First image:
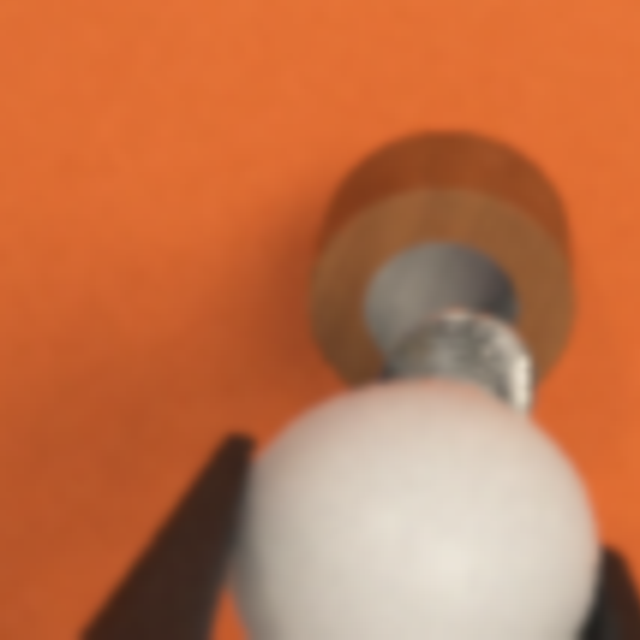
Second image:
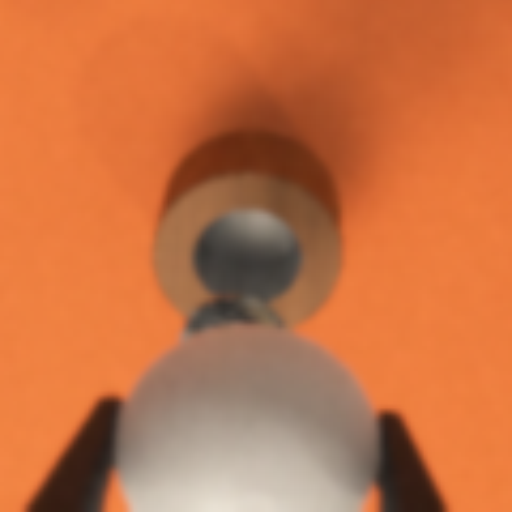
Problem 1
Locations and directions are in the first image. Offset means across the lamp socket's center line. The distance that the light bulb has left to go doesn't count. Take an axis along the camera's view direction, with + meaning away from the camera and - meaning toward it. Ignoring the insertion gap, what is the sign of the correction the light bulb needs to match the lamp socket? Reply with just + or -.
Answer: +
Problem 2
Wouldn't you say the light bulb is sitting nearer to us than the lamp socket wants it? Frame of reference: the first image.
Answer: Yes
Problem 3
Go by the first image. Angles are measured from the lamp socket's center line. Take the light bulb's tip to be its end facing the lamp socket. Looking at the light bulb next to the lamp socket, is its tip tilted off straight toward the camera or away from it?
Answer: Its tip is tilted off toward the camera.
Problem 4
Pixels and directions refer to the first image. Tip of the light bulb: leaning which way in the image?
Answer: Right
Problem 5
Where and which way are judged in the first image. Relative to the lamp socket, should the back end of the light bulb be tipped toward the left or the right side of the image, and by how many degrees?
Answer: Toward the right side, 6.2 degrees
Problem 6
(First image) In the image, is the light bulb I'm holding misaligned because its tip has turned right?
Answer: Yes
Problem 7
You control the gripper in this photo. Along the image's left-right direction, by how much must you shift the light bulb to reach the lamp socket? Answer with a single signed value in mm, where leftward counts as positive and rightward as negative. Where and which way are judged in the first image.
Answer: +2 mm
